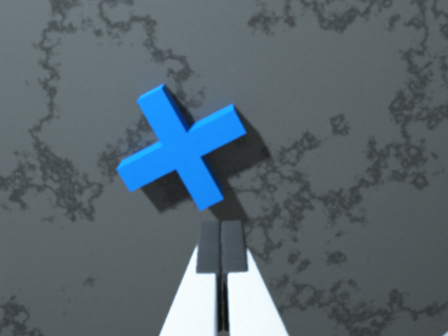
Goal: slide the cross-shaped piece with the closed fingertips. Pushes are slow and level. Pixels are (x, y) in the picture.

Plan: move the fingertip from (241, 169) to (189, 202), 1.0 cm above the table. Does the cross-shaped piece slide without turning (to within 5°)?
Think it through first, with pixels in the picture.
In the picture, it goes mostly left.
The center of mass is at (182, 147).
The push's line passes below the center of mass.
Pushing left, below the center of mass, turns it clockwise.
Answer: No.
